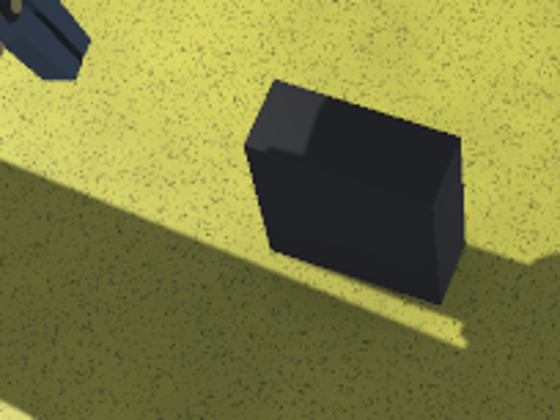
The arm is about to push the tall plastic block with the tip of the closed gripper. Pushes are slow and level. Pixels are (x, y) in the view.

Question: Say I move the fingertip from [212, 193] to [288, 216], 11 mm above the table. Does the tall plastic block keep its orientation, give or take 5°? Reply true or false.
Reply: true
